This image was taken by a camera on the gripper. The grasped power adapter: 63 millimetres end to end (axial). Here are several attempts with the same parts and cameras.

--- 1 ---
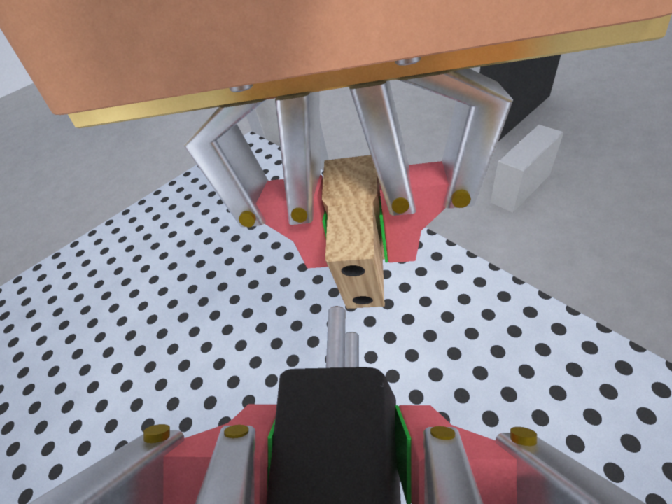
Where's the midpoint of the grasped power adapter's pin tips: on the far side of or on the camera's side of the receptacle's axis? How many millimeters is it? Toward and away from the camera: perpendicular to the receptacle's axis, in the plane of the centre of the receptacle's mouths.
0.8 mm to the far side
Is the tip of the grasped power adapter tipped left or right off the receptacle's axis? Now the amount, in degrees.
0 deg
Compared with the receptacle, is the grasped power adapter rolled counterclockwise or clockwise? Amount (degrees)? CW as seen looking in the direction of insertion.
2 deg counterclockwise
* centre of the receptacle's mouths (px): x=358, y=286
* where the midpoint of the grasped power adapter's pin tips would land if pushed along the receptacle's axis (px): x=345, y=287
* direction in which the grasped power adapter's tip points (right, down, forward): [0.03, -0.86, 0.52]

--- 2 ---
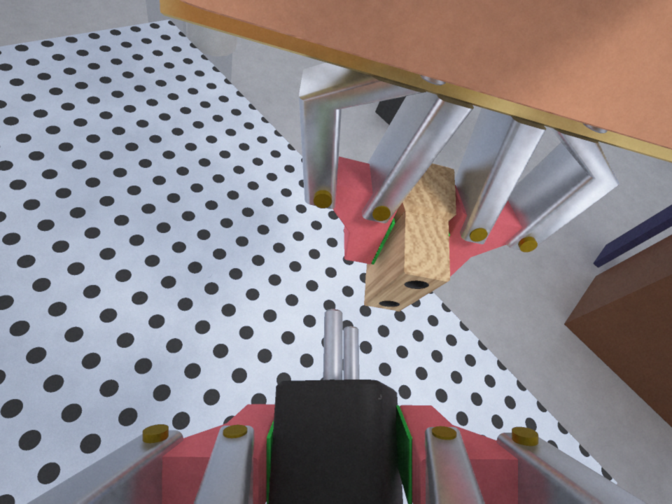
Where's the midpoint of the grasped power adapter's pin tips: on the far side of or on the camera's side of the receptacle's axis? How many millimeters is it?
5.2 mm to the camera's side
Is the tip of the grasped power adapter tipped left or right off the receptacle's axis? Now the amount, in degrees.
5 deg left
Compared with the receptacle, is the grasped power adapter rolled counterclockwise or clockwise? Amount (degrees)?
29 deg counterclockwise
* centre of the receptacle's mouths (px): x=401, y=295
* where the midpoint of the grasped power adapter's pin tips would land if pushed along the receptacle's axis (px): x=346, y=285
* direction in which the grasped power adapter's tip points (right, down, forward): [0.01, -0.92, 0.40]

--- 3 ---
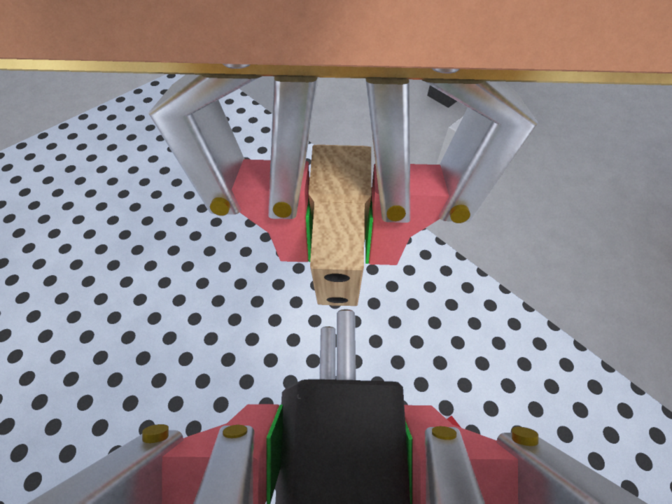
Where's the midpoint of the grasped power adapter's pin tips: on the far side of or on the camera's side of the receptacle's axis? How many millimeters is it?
2.3 mm to the far side
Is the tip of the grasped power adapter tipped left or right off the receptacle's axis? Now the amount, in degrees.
2 deg left
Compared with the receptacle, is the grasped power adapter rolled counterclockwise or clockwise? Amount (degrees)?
15 deg clockwise
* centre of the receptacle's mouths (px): x=337, y=290
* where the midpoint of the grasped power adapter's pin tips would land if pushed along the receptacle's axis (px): x=337, y=292
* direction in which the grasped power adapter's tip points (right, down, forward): [0.01, -0.92, 0.40]

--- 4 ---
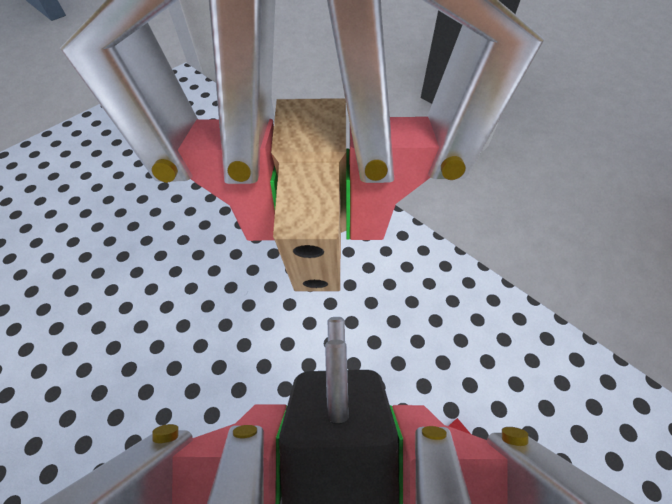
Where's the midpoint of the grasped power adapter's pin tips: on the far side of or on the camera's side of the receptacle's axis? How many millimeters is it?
6.9 mm to the far side
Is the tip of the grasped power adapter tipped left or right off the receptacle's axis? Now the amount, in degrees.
3 deg left
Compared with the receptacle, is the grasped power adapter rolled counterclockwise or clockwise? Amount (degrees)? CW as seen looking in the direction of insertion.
1 deg clockwise
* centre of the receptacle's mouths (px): x=312, y=269
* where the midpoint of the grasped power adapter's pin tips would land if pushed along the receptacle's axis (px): x=336, y=280
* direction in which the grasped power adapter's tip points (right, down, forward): [-0.03, -1.00, -0.08]

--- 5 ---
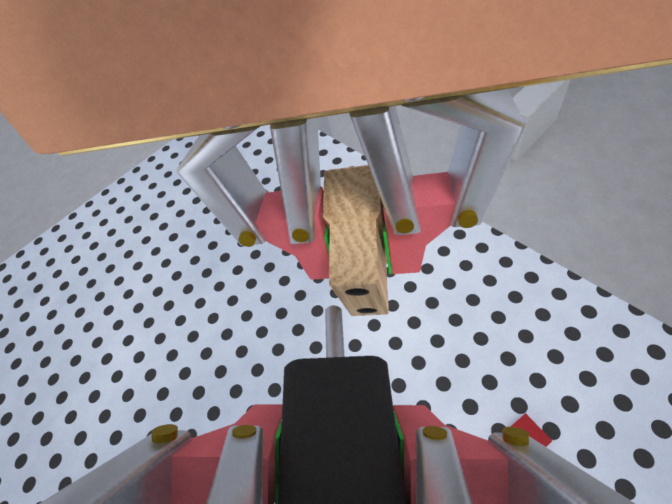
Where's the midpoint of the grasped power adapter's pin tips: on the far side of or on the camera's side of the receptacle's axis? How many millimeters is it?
1.8 mm to the far side
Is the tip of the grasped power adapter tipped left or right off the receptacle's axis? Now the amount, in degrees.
3 deg left
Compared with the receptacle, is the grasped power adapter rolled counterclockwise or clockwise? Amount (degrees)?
11 deg clockwise
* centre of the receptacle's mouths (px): x=362, y=302
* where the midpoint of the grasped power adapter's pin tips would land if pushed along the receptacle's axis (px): x=334, y=304
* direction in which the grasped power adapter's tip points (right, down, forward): [-0.04, -0.78, 0.63]

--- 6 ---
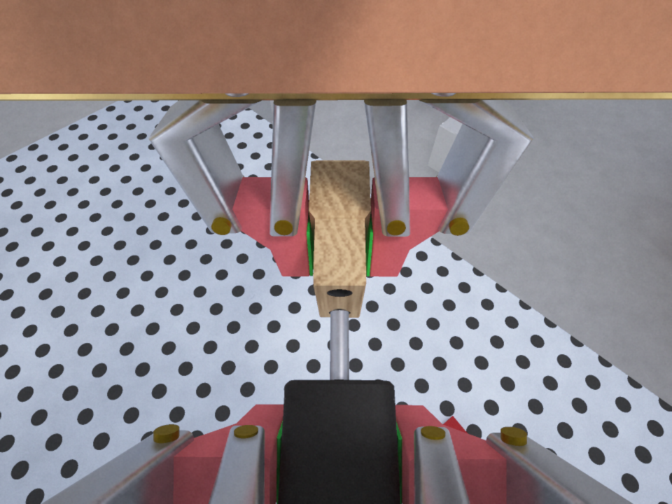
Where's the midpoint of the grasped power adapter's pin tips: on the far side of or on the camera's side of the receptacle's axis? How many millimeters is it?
0.0 mm
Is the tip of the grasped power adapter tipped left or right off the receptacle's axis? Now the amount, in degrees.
0 deg
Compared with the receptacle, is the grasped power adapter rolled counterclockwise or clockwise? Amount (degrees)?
0 deg
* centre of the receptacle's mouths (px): x=339, y=303
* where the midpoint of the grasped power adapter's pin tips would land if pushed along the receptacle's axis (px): x=339, y=303
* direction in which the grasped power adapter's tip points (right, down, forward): [0.01, -0.92, 0.40]

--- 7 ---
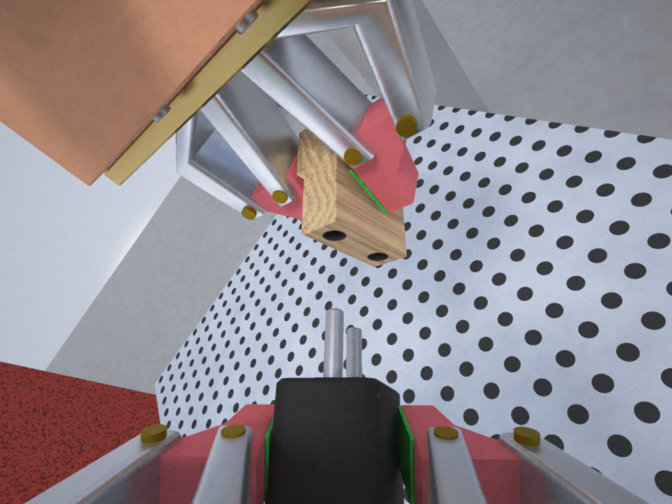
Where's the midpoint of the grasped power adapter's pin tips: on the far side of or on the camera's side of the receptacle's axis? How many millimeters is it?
2.5 mm to the far side
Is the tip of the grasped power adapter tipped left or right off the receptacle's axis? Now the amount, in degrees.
1 deg right
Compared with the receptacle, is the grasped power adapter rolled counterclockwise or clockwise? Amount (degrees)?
25 deg clockwise
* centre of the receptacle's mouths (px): x=357, y=247
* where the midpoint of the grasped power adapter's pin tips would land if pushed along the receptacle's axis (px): x=345, y=250
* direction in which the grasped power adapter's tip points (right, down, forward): [0.03, -0.91, 0.42]

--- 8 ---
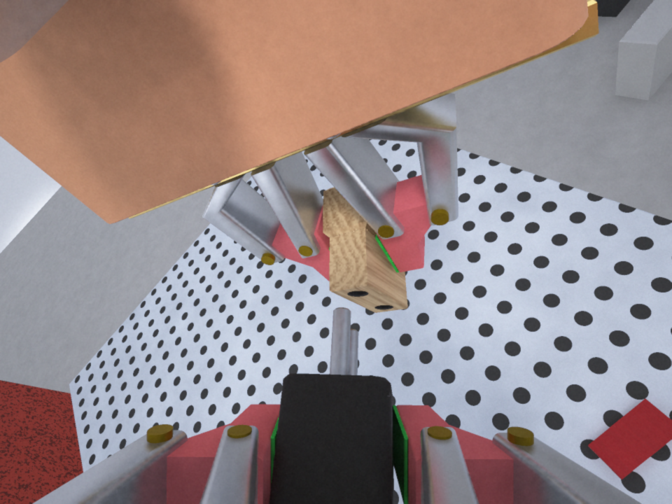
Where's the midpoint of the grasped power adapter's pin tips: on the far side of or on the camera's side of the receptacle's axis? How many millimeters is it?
16.8 mm to the camera's side
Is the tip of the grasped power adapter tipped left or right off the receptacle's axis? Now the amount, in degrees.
3 deg right
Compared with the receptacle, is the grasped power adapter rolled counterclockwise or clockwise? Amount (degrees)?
22 deg clockwise
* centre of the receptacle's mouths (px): x=371, y=301
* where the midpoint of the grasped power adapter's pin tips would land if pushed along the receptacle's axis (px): x=346, y=285
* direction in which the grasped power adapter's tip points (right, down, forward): [0.05, -0.89, 0.45]
